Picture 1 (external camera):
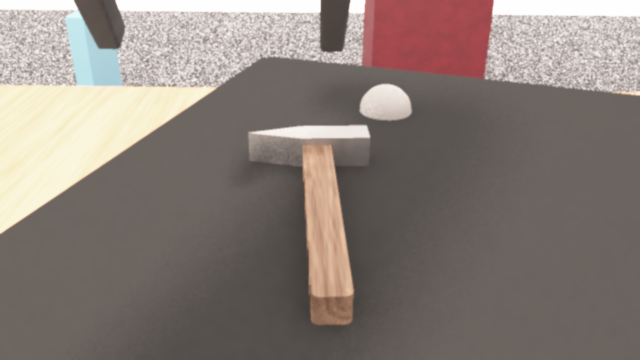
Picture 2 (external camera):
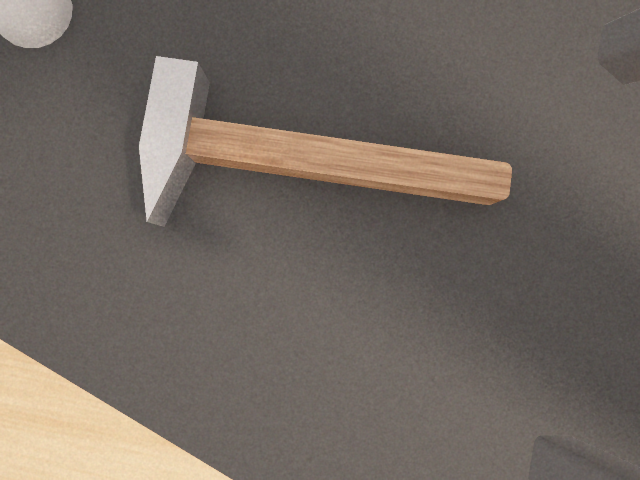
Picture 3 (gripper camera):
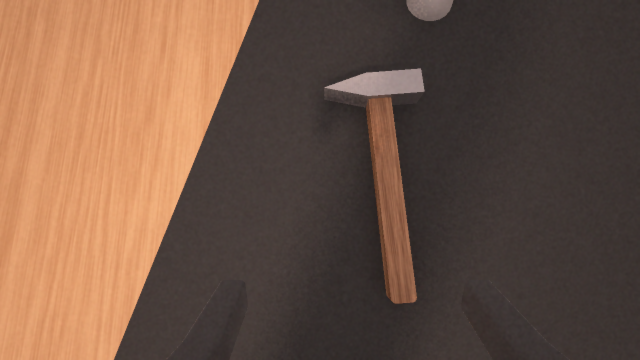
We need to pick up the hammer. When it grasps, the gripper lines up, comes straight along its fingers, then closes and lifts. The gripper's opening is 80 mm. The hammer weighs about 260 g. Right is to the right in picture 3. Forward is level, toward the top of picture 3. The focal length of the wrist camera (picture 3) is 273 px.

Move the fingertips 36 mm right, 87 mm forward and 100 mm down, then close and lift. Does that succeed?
No.

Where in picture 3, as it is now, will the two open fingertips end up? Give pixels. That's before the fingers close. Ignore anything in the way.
(334, 149) and (436, 148)

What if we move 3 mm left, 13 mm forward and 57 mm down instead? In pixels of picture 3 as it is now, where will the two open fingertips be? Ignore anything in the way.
(269, 248) and (406, 248)

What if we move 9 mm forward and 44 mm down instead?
(271, 258) and (420, 258)

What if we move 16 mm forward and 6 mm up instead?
(244, 253) and (466, 253)

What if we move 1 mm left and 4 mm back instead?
(243, 306) and (460, 306)

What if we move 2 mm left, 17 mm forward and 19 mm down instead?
(255, 245) and (433, 244)

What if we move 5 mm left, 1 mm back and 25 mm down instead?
(251, 285) and (424, 285)

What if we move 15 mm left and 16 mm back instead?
(204, 340) and (425, 341)

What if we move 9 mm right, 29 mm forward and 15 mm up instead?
(264, 215) and (504, 214)
